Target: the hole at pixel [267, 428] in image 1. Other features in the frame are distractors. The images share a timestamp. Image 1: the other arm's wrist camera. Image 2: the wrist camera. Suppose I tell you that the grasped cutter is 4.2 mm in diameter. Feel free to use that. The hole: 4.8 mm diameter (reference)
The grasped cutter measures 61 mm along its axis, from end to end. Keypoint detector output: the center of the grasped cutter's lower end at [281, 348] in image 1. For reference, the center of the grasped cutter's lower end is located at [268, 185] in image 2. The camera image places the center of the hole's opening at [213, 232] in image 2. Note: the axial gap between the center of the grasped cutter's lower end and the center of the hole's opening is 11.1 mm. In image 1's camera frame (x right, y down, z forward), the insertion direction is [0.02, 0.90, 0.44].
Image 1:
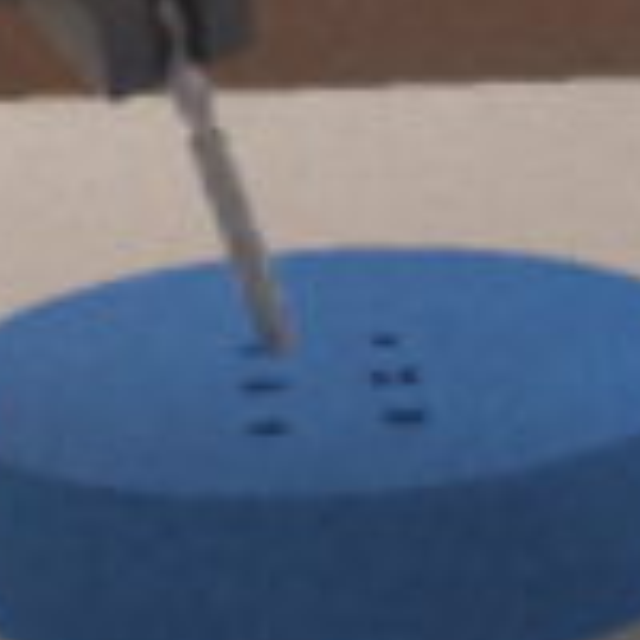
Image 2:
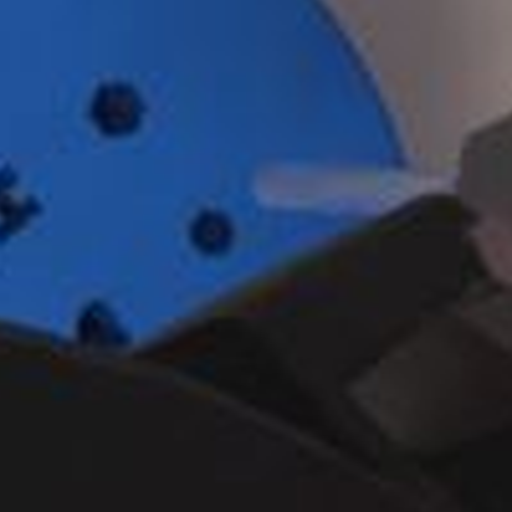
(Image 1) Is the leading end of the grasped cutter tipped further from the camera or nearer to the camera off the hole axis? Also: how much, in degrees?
14 deg further

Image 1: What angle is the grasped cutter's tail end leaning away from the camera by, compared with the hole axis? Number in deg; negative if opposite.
-14

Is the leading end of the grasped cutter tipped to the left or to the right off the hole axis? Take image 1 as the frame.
right

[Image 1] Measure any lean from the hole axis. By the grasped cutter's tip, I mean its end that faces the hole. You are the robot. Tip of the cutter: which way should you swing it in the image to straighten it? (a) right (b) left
b

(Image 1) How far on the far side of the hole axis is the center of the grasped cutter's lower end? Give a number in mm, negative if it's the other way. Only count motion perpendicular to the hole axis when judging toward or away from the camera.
-4.8
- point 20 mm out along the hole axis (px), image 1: [252, 262]
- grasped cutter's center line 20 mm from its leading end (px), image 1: [226, 196]
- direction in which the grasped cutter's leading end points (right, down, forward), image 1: [0.20, 0.73, 0.65]
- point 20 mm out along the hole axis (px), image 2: [275, 237]
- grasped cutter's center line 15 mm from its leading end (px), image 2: [366, 190]
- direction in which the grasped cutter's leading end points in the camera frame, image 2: [-0.74, -0.02, 0.68]
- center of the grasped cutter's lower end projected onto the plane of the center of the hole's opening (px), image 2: [234, 185]
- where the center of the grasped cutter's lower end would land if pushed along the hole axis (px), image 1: [289, 440]

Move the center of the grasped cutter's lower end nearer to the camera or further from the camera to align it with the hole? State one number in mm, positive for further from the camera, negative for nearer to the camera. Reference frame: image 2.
-2.1

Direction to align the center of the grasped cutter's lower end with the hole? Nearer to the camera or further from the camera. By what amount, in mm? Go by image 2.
2.1 mm nearer

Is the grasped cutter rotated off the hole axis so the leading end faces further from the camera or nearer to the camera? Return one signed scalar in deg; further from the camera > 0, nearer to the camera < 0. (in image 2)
-18

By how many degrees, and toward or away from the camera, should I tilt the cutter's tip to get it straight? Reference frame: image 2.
18 degrees, away from the camera.
